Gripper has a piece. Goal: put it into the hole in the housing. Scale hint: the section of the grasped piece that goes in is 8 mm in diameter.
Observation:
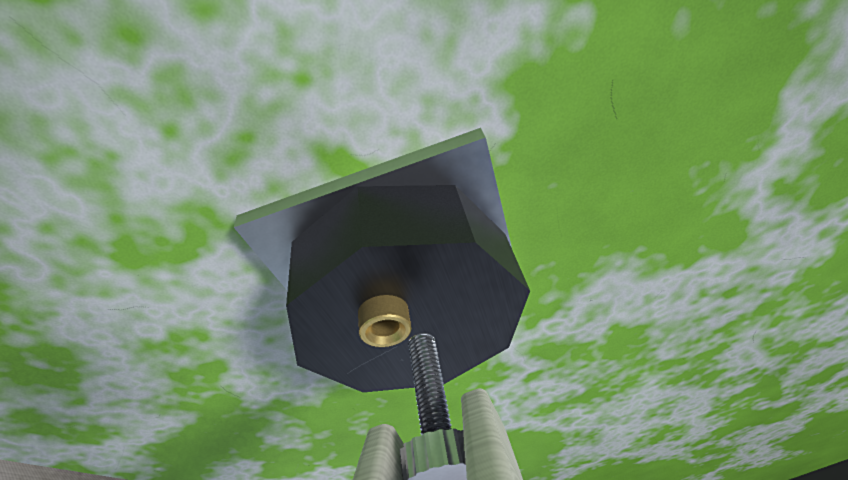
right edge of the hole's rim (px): [400, 329]
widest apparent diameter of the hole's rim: 29 px
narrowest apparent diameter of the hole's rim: 17 px
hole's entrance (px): [385, 332]
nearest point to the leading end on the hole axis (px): [386, 342]
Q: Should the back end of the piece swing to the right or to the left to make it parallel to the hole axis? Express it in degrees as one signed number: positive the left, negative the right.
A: -1
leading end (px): [421, 340]
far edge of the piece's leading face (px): [422, 347]
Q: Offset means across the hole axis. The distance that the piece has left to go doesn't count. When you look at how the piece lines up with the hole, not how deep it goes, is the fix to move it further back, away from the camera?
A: No
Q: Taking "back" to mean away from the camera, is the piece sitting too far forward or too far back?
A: too far back
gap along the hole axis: 3.7 mm
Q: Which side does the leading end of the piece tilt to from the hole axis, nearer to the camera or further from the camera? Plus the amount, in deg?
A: nearer, 1°
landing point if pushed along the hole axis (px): [419, 330]
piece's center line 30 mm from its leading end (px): [438, 444]
